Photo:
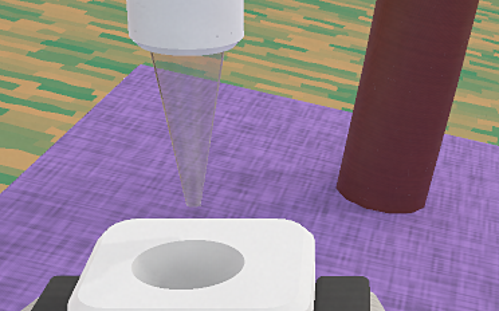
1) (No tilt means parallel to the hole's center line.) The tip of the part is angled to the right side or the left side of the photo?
It is angled to the left side.

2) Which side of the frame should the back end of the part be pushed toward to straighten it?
Left

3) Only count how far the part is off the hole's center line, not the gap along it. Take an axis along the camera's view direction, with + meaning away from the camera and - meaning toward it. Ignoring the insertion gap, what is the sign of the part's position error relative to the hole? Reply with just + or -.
+

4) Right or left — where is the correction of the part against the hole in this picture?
Left
